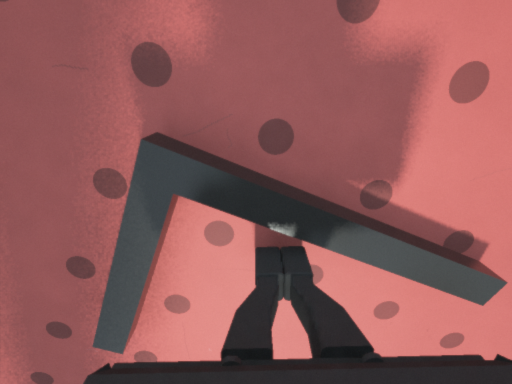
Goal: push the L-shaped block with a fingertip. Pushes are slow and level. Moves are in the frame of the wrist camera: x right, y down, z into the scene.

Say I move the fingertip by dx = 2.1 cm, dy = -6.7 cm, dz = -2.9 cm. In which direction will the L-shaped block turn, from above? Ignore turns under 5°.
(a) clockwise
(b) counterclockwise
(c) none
b

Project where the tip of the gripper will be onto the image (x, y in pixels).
(349, 85)

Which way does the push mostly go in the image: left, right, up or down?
up

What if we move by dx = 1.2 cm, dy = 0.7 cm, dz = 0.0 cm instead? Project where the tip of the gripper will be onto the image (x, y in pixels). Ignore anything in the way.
(304, 274)

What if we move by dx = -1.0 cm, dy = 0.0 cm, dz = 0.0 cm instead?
(258, 259)

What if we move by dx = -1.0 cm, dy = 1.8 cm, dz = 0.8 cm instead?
(258, 290)
